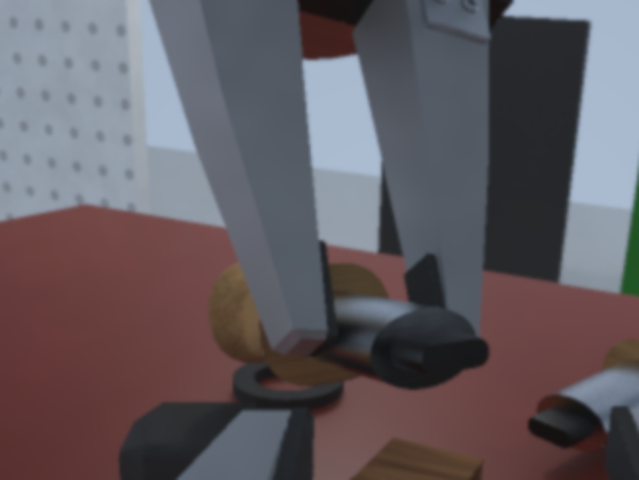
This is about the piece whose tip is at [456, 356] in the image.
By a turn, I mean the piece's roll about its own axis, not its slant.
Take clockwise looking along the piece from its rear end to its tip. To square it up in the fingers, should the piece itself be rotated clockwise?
no
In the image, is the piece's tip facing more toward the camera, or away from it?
toward
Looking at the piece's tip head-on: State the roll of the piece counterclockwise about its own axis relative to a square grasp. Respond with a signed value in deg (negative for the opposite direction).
10
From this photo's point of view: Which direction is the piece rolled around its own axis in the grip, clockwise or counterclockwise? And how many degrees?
10° counterclockwise
